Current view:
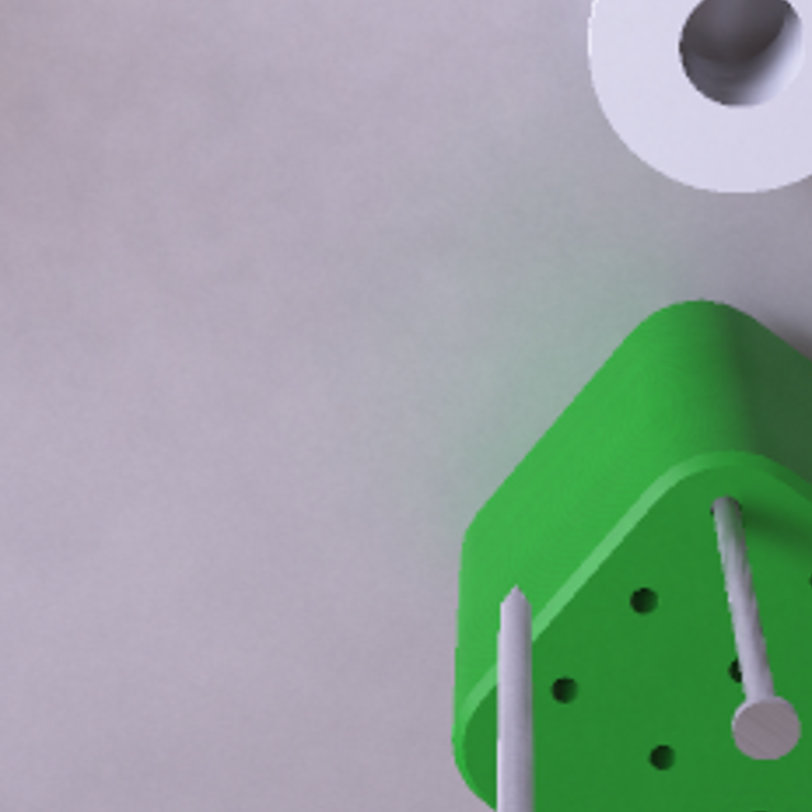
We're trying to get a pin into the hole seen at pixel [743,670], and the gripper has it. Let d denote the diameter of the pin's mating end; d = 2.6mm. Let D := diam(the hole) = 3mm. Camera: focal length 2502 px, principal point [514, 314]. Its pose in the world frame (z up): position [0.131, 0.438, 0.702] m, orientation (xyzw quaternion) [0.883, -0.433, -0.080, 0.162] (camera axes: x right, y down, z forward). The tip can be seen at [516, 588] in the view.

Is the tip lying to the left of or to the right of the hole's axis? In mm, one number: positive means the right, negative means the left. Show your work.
Tip at [516, 588], hole at [743, 670]
Gap along the axis ≈ 44.4 mm
Pushed straight in, it lands at [515, 380]
Its miss has a component of 196.9 px to the left
Scale that way ≈ 10.0 px/mm
Offset = 196.9 / 10.0 = 19.7 mm
Answer: -19.7

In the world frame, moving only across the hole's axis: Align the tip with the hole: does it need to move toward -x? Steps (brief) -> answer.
Move to the right ≈ 19.7 mm, along [0.69, -0.72, 0.00]
Move further from the camera ≈ 34.4 mm, along [-0.72, -0.69, 0.00]
x: 19.7 × 0.69 + 34.4 × -0.72 = -11.2 mm
Answer: Yes

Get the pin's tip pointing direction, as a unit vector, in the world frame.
[0.00, 0.00, -1.00]

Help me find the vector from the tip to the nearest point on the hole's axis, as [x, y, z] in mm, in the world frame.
[-11.1, -38.0, 0.0]

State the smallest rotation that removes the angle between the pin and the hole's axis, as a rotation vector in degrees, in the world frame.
[0, 0, 0]

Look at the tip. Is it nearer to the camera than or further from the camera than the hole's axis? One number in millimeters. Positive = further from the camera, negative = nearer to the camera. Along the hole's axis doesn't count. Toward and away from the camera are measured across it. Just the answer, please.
-34.4
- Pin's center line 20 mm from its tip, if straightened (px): [516, 712]
